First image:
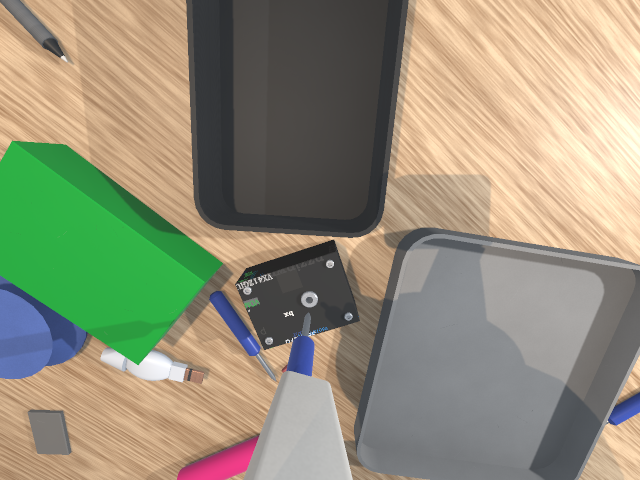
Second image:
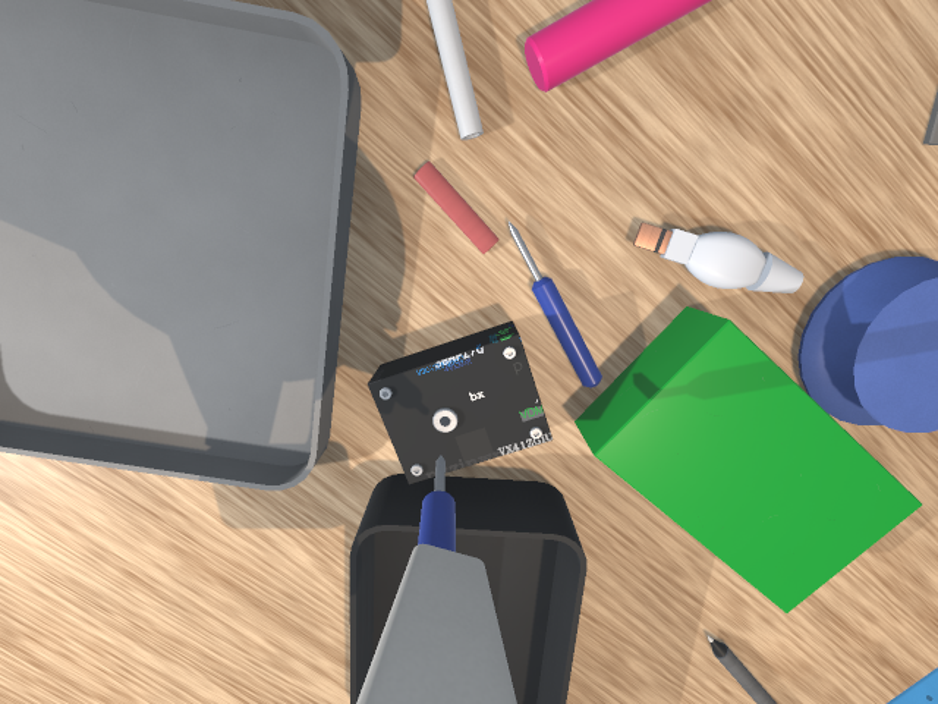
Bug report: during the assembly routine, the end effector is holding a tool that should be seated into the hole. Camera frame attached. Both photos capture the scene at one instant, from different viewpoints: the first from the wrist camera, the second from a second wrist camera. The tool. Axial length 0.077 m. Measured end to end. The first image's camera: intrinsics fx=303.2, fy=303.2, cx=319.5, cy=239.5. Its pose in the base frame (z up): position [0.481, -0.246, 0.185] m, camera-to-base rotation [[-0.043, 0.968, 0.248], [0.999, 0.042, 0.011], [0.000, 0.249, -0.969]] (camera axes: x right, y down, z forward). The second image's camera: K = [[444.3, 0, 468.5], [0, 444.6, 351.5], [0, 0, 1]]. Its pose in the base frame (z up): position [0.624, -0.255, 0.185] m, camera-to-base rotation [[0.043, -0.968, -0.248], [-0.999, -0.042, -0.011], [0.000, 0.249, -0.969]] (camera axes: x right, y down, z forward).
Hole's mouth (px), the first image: (309, 300)
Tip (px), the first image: (308, 312)
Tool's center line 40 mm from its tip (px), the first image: (300, 364)
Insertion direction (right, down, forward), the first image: [0.00, -0.25, 0.97]
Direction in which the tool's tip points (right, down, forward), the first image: [0.04, -0.24, 0.97]
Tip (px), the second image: (441, 455)
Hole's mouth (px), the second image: (445, 421)
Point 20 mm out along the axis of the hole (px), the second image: (442, 445)
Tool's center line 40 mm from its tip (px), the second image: (437, 533)
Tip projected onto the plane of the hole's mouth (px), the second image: (444, 429)
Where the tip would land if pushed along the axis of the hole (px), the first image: (309, 294)

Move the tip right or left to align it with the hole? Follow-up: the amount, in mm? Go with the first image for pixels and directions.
Left, 0.1 mm

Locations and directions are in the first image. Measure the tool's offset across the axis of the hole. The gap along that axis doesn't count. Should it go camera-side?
No.

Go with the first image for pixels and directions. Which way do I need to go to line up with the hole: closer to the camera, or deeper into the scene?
Deeper into the scene.

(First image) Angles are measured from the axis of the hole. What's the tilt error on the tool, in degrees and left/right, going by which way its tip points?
2° right

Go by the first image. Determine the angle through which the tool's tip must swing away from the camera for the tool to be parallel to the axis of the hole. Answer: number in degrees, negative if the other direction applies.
-1
